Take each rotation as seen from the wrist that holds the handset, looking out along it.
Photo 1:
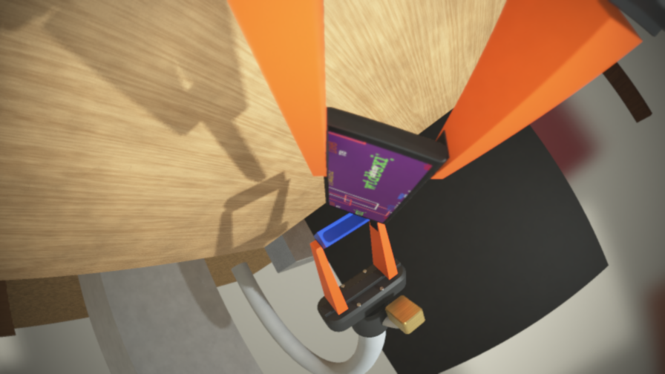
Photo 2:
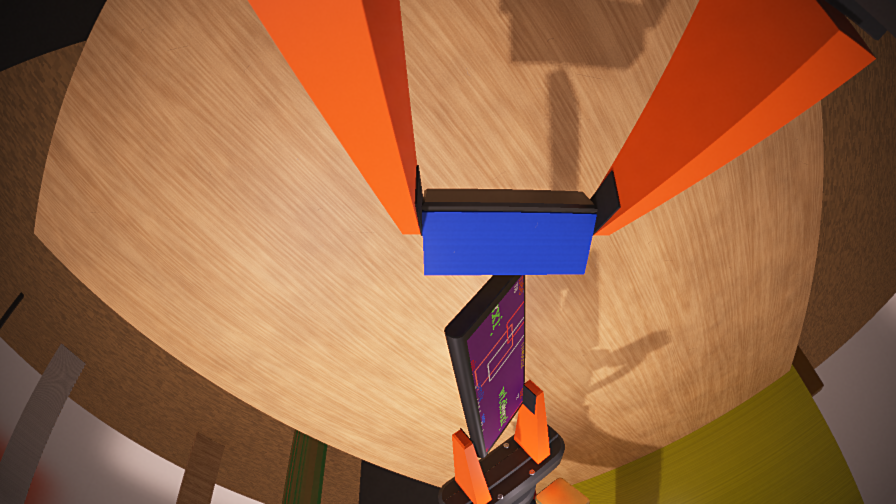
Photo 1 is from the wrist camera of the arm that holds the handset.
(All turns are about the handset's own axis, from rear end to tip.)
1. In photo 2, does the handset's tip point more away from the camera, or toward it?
toward
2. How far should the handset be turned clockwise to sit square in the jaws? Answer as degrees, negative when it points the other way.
-18.6
